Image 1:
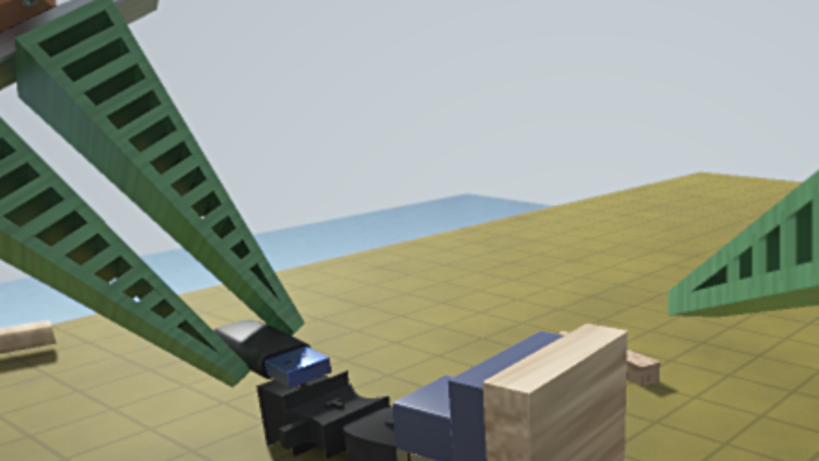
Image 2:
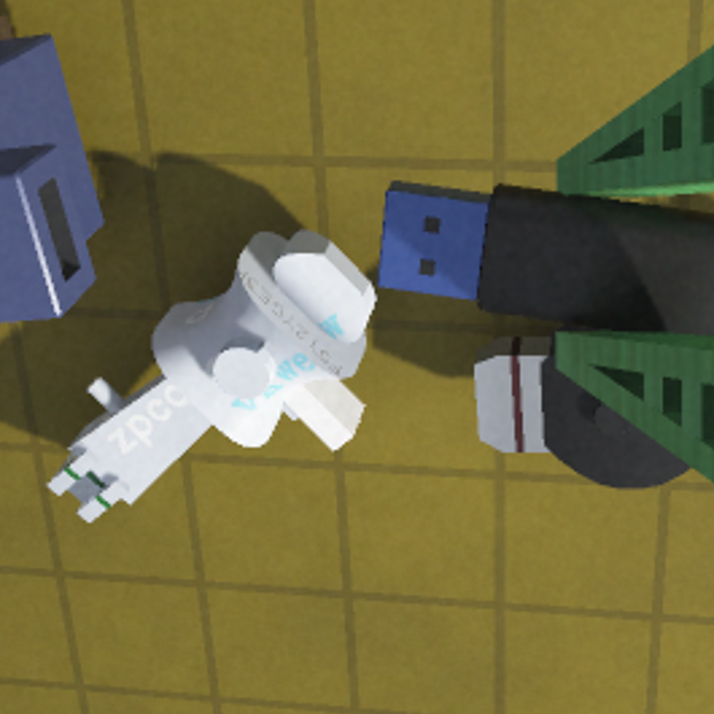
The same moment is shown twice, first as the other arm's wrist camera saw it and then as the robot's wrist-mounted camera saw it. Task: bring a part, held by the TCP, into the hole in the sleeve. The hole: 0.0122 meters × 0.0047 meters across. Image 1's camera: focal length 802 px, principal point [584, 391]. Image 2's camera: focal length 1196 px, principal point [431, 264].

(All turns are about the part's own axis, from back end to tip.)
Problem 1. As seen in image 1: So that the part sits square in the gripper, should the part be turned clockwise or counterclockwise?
Counterclockwise
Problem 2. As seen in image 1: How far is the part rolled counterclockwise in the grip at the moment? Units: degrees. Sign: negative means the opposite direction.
-21
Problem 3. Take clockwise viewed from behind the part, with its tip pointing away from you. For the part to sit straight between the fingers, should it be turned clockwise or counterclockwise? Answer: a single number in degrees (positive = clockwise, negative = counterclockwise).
+21
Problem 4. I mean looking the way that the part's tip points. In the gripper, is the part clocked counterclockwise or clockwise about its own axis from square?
Counterclockwise
